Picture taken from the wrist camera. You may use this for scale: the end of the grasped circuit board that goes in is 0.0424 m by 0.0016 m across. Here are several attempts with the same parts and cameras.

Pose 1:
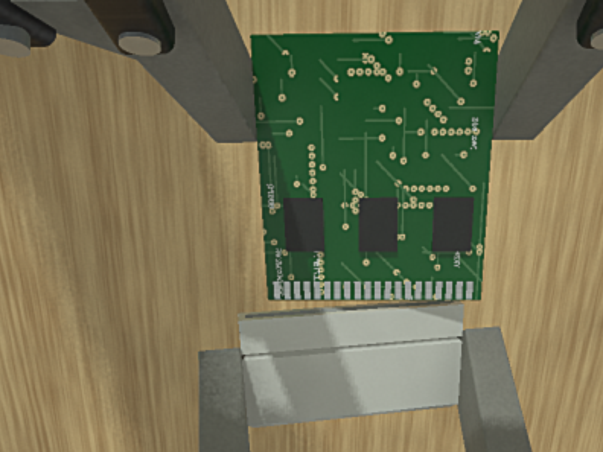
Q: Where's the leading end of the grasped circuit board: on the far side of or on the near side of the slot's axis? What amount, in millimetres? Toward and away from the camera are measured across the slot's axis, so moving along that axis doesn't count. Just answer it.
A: Near side, 0.7 mm
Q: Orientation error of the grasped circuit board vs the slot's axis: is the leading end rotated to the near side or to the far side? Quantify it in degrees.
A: 0.0°
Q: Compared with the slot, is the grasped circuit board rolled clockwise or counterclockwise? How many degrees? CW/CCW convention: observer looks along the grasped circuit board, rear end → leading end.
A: Clockwise, 14.1°
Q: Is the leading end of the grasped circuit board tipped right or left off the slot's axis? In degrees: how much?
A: 0.0°
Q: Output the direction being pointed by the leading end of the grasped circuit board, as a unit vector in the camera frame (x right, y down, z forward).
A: [0.01, 0.93, 0.37]

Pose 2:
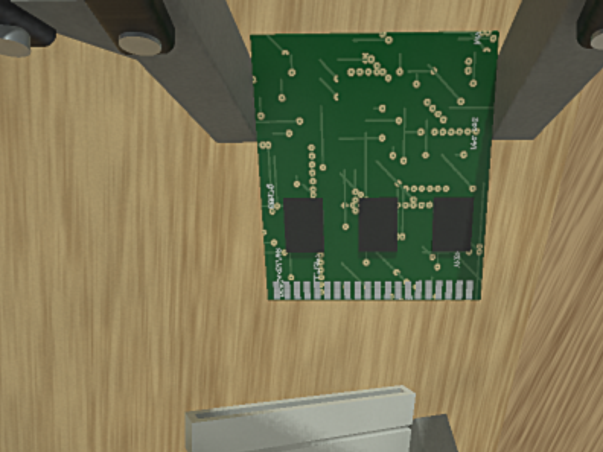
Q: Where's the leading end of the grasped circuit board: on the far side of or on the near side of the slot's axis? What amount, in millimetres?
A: Far side, 11.6 mm
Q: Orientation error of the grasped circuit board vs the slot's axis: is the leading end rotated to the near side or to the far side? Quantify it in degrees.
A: Far side, 3.7°
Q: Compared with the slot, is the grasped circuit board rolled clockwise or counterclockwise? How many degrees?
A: Clockwise, 30.0°
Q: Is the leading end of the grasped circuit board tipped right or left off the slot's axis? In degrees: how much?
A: Right, 5.3°
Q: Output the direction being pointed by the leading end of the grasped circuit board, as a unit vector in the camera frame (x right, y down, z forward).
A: [0.01, 0.93, 0.37]

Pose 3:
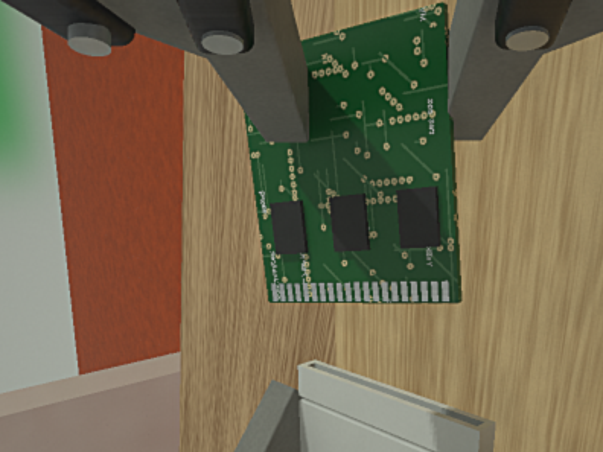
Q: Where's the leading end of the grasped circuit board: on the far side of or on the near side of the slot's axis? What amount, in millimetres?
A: Far side, 5.2 mm
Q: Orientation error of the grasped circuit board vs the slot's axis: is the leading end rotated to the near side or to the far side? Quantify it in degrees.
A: Near side, 5.1°
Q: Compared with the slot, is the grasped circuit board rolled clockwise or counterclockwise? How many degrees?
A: Counterclockwise, 13.1°
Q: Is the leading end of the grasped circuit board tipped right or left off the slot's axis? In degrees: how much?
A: Right, 5.5°
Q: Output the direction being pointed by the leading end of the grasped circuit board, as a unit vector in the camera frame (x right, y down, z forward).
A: [0.09, 0.96, 0.25]

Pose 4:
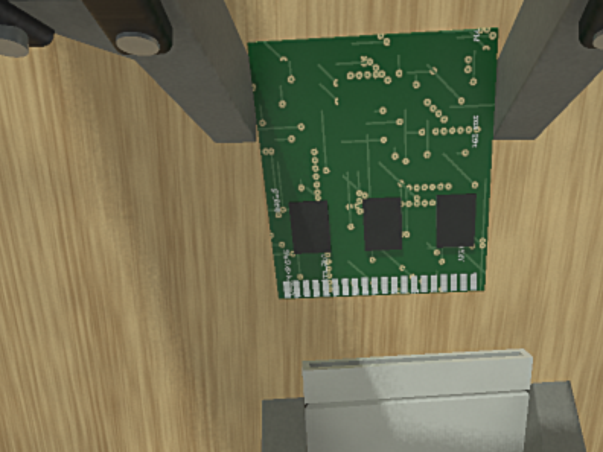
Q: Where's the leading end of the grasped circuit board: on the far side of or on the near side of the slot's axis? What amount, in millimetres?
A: Far side, 8.9 mm
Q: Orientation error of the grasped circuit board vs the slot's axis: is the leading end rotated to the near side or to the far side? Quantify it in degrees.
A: Far side, 6.8°
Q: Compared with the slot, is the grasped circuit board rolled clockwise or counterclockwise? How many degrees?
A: Clockwise, 8.6°
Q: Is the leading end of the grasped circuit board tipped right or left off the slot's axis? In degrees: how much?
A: Right, 2.0°
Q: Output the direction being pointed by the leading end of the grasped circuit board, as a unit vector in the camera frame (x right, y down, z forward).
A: [0.05, 0.88, 0.48]

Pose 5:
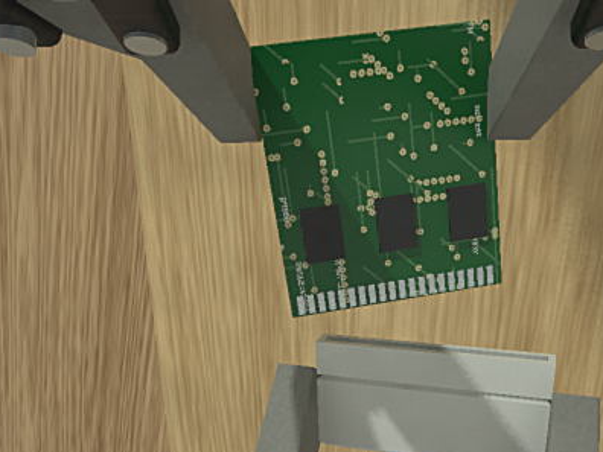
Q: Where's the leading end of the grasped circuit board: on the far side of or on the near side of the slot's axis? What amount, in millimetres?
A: Far side, 5.8 mm
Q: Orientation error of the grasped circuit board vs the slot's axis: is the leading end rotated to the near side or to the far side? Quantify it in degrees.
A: Near side, 1.5°
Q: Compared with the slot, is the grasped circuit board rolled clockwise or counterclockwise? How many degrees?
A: Counterclockwise, 26.1°
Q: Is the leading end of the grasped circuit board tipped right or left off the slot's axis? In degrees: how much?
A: Right, 6.8°
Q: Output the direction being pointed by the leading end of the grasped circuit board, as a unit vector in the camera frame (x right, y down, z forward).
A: [0.12, 0.93, 0.34]
